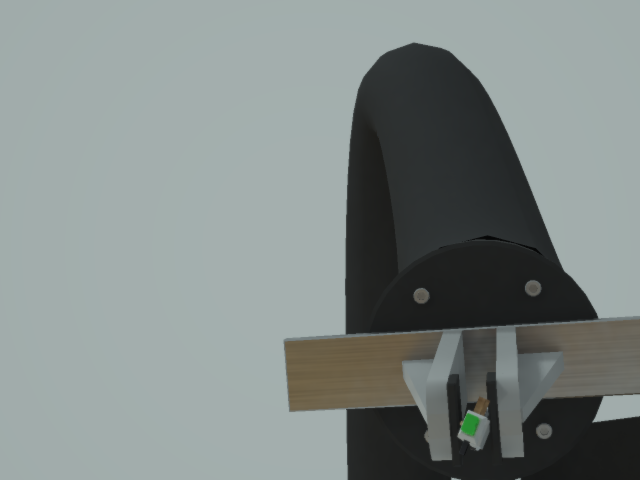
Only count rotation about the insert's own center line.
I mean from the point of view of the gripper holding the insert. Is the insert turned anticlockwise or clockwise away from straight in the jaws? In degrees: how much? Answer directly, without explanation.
anticlockwise, 26°
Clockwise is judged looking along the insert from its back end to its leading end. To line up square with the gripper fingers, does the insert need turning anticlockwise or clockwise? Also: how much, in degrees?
clockwise, 26°
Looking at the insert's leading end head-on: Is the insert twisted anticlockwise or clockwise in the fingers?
clockwise
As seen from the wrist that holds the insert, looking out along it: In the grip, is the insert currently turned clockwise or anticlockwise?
anticlockwise
